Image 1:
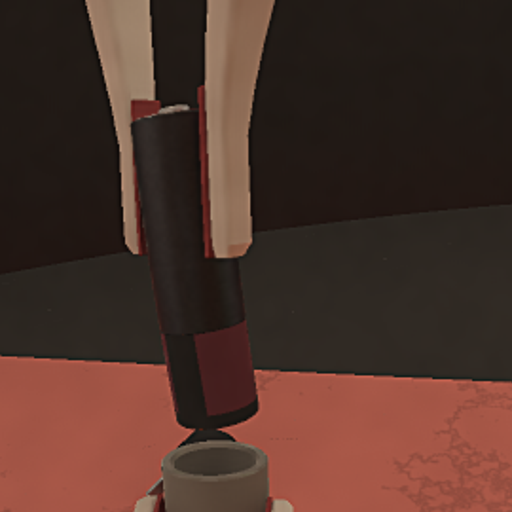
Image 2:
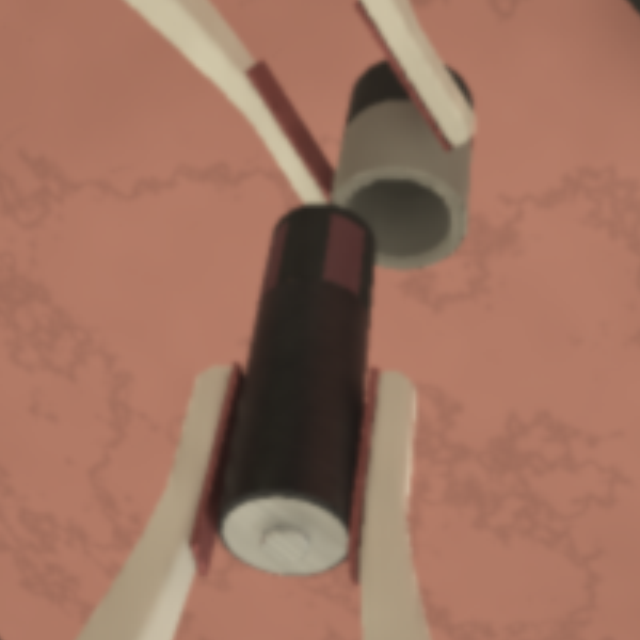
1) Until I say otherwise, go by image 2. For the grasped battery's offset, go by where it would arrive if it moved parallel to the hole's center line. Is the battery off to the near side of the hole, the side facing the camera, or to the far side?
near

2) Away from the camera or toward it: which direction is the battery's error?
Toward the camera.

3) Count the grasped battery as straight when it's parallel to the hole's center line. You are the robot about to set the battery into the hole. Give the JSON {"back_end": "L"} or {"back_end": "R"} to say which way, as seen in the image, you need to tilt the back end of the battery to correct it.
{"back_end": "L"}

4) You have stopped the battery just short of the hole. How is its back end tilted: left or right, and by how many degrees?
Right, 1.8°

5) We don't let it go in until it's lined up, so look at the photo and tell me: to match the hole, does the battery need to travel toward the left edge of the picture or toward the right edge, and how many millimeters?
Toward the right edge, 10 mm

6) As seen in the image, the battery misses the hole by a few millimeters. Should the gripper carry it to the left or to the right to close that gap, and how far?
To the right, 10 mm

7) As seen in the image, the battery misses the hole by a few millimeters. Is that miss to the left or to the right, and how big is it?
To the left, 10 mm

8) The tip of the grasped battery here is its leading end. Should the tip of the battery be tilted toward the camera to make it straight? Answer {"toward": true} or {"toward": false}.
{"toward": true}

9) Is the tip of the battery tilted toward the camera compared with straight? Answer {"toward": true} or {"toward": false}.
{"toward": false}

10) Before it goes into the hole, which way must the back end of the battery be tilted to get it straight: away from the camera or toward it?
The back end must be tilted 7.3° away from the camera.
